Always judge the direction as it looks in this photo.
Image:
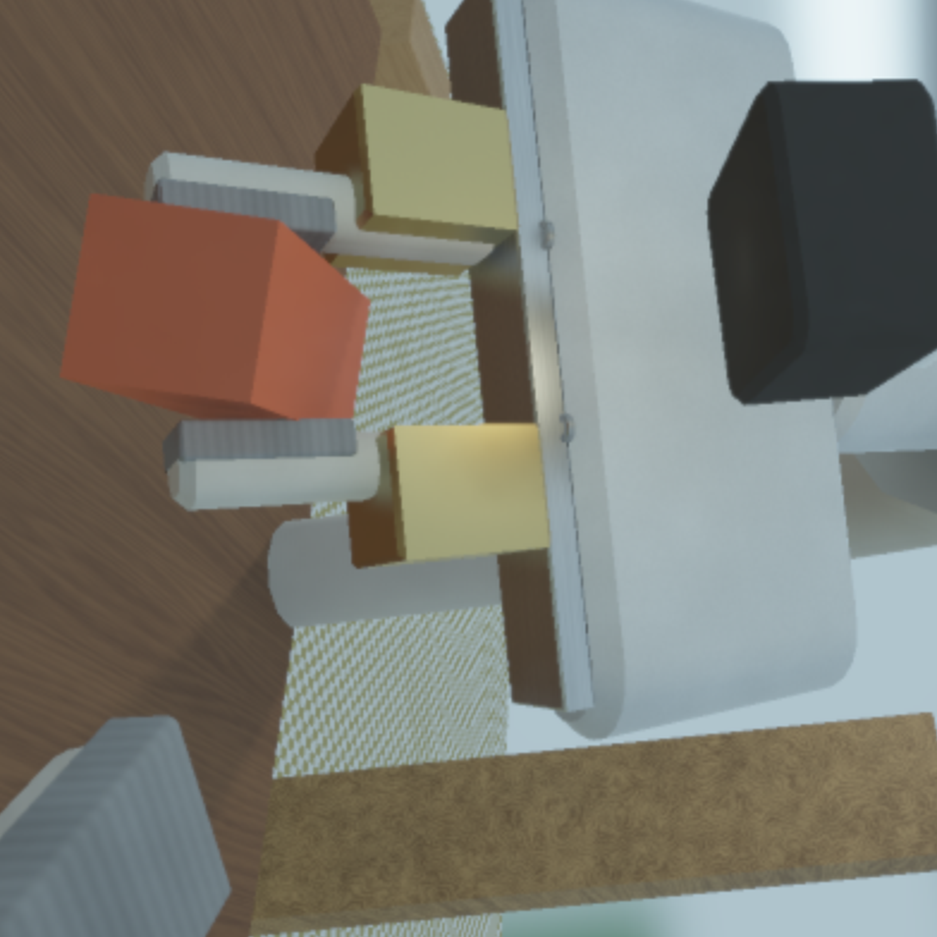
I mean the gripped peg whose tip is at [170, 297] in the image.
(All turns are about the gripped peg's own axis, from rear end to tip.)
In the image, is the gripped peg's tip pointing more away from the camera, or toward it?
toward
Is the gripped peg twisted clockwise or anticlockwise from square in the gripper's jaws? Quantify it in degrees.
clockwise, 14°
